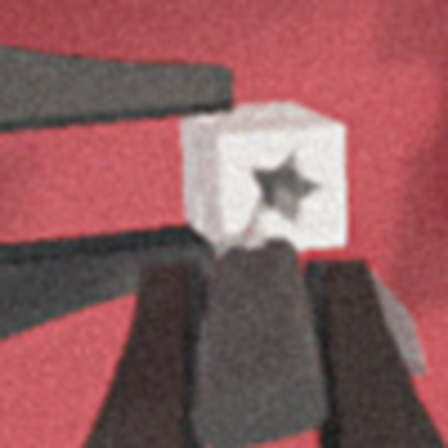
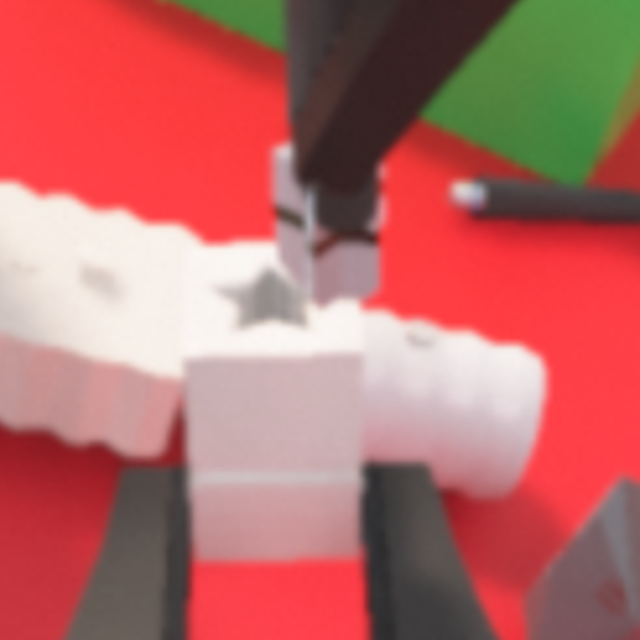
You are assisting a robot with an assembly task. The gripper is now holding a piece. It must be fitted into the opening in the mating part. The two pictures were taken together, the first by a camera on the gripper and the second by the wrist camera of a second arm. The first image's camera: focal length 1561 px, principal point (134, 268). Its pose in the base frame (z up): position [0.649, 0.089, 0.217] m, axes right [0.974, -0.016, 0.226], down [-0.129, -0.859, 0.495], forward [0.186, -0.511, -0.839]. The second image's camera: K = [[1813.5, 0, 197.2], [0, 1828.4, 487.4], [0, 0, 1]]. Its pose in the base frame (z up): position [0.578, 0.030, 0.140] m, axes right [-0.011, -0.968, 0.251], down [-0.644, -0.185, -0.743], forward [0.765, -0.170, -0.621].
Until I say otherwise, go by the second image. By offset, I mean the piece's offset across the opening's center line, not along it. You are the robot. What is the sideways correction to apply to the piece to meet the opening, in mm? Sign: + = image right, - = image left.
-5.0 mm

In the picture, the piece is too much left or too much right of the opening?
Too much right

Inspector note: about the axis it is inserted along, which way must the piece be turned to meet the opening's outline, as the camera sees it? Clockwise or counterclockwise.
clockwise

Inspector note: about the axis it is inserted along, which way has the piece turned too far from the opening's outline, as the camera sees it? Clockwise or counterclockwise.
counterclockwise

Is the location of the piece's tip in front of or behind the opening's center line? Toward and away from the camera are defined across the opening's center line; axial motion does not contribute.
in front

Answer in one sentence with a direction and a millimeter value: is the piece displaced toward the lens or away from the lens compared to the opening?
It is displaced 5.0 mm toward the lens.

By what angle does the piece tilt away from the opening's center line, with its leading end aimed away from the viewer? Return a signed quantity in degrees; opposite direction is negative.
+14

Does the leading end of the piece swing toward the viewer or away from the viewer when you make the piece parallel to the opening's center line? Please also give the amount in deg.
14° toward

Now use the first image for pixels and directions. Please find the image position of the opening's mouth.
(283, 190)

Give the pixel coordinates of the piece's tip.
(253, 242)

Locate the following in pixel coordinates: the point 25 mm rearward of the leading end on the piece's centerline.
(255, 293)

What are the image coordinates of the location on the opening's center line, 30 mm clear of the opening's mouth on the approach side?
(362, 243)

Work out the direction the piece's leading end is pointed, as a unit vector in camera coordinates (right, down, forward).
[0.07, -0.22, 0.97]

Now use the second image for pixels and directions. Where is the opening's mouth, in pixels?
(271, 296)

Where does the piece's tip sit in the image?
(333, 284)

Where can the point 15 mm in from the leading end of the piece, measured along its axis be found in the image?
(332, 147)

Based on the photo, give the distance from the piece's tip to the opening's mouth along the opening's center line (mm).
4.8

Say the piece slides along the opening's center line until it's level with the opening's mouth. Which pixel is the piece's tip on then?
(333, 333)

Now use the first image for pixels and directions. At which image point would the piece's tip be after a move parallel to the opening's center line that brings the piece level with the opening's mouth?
(243, 234)
